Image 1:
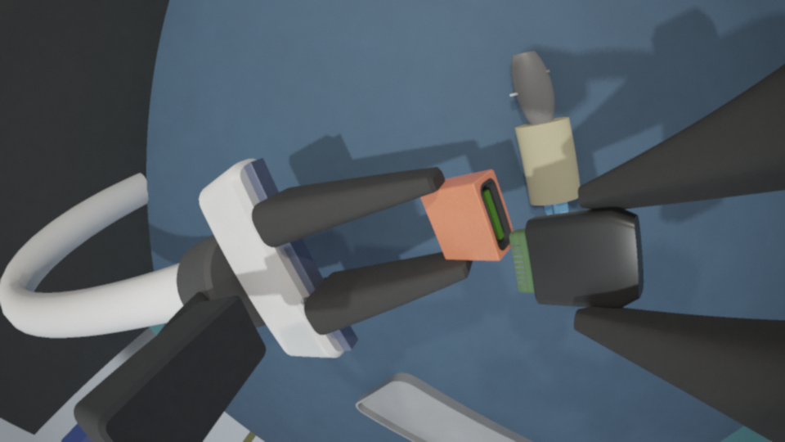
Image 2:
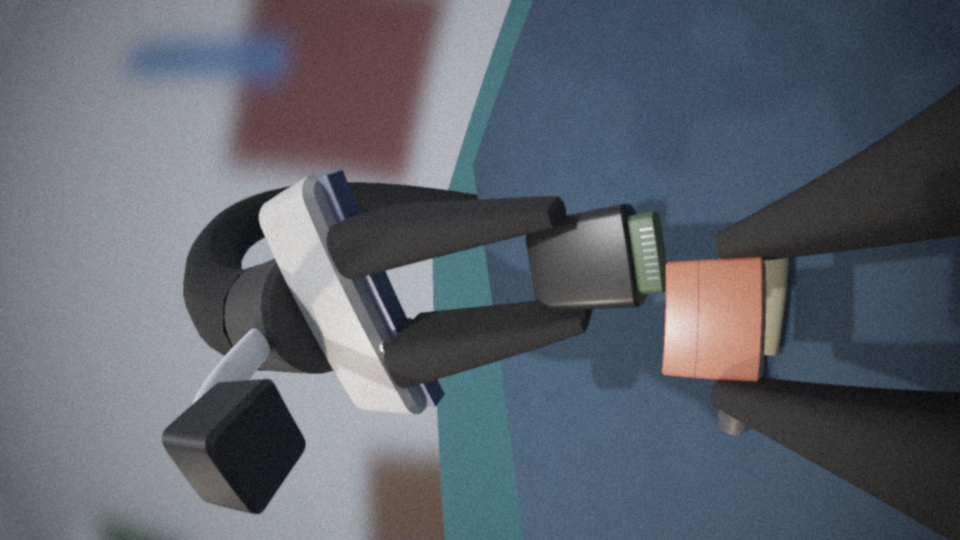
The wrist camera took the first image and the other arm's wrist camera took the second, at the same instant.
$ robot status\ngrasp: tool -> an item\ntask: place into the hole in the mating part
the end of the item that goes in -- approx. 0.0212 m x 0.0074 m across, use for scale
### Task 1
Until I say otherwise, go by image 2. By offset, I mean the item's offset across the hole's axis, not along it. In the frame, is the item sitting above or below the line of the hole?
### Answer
Above
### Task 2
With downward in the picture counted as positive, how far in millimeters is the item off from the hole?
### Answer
-17.4 mm
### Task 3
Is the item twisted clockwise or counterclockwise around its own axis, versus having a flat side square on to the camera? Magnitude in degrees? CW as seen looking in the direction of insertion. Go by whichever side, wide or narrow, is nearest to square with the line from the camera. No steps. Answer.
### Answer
Clockwise, 4°
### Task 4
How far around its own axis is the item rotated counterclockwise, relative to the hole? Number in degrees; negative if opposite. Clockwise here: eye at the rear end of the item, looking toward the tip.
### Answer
-14
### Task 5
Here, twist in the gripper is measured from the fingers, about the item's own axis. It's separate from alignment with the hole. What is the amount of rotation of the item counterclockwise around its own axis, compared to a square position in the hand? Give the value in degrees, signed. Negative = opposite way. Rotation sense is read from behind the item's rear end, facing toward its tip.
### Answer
19
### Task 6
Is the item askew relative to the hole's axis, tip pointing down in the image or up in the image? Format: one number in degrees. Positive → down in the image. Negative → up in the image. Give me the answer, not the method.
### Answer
-3
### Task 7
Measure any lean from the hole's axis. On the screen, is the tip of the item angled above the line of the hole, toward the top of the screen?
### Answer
Yes
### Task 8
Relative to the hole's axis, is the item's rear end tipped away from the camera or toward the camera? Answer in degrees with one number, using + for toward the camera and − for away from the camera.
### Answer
2
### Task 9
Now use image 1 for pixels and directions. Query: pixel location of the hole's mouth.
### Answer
(497, 214)
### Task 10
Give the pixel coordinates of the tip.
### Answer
(519, 260)
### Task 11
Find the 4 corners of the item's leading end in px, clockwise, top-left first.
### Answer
(507, 233), (519, 227), (529, 285), (518, 294)
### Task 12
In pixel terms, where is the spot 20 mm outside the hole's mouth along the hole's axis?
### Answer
(553, 209)
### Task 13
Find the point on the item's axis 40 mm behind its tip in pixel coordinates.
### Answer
(635, 257)
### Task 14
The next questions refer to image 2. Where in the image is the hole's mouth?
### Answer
(673, 318)
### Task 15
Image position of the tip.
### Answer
(661, 251)
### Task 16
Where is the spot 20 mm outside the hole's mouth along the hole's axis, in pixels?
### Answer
(607, 316)
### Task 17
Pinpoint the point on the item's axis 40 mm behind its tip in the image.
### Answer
(541, 266)
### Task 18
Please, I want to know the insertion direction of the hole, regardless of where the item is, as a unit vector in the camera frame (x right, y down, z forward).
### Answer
[0.67, -0.04, -0.74]
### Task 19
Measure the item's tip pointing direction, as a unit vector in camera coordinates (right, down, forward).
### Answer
[0.70, -0.09, -0.71]
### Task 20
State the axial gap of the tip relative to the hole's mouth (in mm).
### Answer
3.3 mm
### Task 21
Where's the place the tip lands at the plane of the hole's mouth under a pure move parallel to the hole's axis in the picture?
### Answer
(673, 250)
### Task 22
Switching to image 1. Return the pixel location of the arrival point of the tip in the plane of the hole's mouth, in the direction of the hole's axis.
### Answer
(511, 260)
